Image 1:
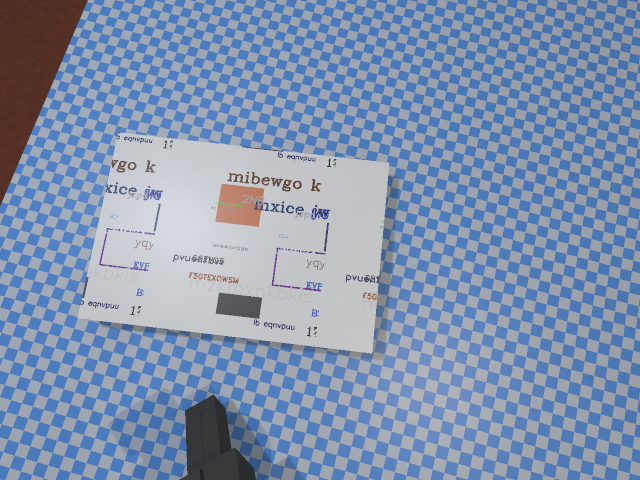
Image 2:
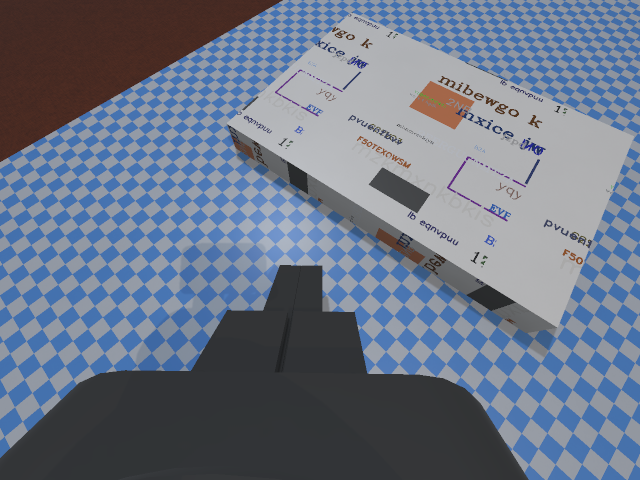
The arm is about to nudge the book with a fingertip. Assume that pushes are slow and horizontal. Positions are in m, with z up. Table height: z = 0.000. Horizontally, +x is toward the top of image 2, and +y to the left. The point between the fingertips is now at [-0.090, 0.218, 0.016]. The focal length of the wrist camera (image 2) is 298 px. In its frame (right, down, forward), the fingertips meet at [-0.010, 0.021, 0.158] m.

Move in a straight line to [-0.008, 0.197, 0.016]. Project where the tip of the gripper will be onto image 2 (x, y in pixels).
[336, 156]

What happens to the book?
It slides, and turns clockwise by about 15° (seen from above).

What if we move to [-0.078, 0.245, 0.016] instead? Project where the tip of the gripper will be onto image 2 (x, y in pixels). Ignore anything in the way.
[251, 259]

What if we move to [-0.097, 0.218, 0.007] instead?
[301, 297]
